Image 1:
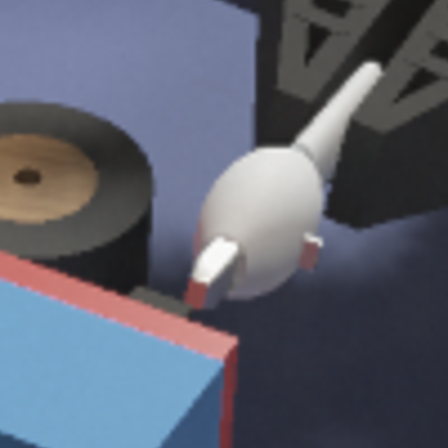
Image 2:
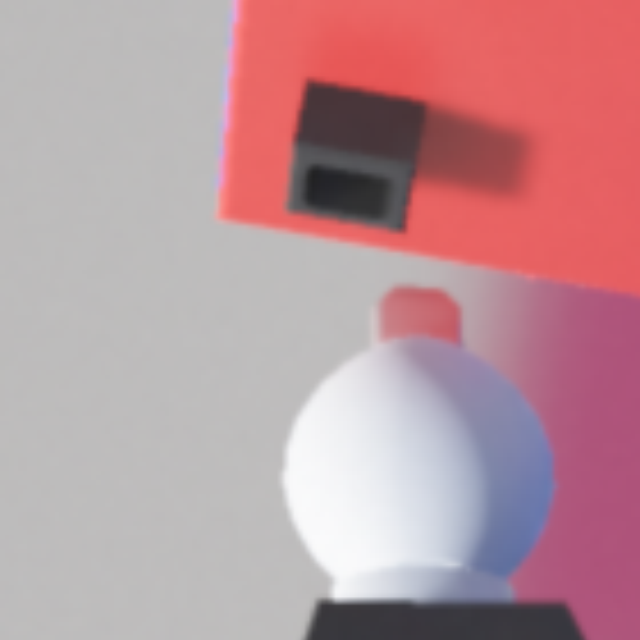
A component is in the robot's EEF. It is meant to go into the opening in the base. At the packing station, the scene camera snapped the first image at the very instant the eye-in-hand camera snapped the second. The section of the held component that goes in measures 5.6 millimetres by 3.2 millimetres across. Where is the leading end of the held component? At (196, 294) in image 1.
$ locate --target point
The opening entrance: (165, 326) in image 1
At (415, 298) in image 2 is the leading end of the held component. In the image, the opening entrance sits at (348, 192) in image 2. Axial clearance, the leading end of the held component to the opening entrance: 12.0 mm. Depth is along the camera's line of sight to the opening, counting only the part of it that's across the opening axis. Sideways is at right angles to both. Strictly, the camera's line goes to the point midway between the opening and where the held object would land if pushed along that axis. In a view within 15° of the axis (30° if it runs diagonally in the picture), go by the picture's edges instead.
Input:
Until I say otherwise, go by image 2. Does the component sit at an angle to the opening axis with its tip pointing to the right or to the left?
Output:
left

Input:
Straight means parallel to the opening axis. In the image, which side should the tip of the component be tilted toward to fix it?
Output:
Right

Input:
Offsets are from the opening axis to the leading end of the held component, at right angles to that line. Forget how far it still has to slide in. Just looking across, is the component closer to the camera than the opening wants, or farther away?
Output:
closer

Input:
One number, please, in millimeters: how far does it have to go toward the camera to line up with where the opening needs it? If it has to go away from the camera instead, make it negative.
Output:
-2.3 mm

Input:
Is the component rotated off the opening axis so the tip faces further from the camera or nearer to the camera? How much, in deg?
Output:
further, 2 degrees
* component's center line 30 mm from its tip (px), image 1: (312, 161)
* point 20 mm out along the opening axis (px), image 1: (253, 216)
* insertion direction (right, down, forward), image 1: [-0.55, 0.54, -0.64]
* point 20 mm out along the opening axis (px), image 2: (310, 394)
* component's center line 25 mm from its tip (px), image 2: (423, 587)
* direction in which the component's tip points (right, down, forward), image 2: [-0.04, -0.77, 0.64]
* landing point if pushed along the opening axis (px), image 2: (433, 181)
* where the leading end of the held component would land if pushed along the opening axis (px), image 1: (142, 360)

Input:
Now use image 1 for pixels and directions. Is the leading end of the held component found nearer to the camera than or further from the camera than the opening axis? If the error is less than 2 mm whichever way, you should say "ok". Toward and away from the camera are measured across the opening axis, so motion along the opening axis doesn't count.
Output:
further

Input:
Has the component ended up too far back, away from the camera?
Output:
Yes

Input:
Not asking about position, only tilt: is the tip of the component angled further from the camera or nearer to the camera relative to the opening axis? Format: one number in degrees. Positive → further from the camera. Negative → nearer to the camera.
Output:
-7

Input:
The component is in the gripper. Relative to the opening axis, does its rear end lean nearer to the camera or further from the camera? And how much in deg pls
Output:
further, 7 degrees
